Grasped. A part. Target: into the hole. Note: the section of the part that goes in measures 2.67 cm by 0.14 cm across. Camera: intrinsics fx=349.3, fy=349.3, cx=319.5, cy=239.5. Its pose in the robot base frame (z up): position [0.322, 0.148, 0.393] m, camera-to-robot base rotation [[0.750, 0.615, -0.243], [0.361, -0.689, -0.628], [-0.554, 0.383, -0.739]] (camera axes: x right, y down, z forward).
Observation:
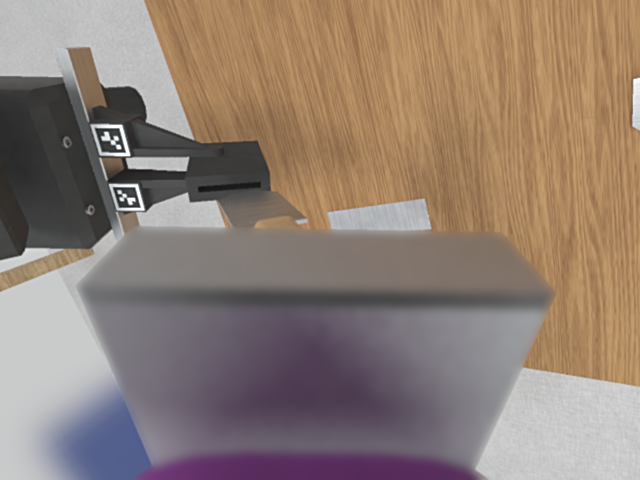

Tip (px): (244, 192)
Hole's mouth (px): (230, 187)
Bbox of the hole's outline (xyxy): [197, 181, 261, 192]
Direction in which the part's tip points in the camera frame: [-0.41, -0.39, 0.82]
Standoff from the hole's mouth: 2 mm
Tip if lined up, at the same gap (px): (230, 189)
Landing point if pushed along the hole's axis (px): (244, 190)
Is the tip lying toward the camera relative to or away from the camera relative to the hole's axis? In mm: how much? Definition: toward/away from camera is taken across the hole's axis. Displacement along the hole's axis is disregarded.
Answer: 2 mm away
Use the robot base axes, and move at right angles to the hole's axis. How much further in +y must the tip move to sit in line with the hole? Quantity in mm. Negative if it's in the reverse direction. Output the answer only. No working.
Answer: 0
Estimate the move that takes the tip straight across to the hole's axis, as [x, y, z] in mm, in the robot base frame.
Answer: [-4.6, 0.2, 4.7]
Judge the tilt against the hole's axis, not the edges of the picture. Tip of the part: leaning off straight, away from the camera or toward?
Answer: Away
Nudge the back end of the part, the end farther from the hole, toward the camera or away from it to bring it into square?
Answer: Away from it
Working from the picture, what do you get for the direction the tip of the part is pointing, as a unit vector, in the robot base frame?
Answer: [-0.75, -0.40, -0.53]
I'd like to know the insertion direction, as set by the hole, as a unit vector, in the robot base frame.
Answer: [-0.70, -0.27, -0.67]
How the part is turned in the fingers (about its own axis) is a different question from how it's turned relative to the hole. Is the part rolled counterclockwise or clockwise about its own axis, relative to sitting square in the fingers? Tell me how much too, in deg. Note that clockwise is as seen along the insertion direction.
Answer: 0 deg
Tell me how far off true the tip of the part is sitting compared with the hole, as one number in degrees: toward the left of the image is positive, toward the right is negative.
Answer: 10°
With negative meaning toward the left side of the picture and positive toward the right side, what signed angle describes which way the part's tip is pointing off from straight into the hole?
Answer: -10°
